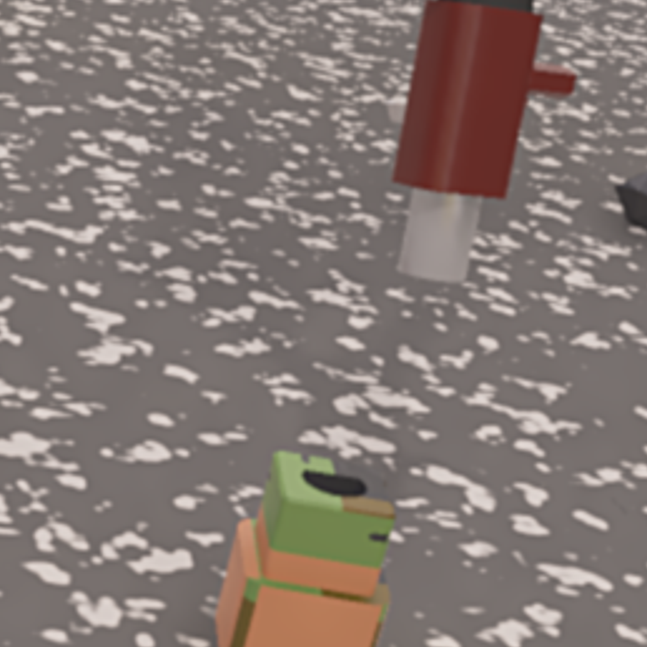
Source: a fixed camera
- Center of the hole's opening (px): (334, 482)
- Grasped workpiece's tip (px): (431, 275)
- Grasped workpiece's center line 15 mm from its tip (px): (458, 139)
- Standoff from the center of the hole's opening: 26.2 mm
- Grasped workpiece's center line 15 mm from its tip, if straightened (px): (468, 145)
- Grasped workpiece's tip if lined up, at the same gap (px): (392, 271)
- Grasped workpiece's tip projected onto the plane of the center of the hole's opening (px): (371, 484)
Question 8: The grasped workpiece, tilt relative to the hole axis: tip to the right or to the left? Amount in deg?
5° right
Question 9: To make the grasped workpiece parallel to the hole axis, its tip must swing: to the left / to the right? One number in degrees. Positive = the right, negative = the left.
-5
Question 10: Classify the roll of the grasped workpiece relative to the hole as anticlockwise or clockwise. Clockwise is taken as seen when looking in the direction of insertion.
Anticlockwise
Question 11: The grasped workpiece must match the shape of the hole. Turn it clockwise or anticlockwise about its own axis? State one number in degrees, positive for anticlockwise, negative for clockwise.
-20
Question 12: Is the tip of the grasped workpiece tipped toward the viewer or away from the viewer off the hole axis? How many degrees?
10° toward
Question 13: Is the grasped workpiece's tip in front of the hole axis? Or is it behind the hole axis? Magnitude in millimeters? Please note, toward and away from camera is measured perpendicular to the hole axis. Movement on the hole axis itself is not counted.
2.1 mm behind
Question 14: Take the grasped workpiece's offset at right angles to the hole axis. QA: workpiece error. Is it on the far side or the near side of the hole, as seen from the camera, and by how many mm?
Far side, 2.1 mm
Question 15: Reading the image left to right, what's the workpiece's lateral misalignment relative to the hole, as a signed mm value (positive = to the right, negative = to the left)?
+4.2 mm
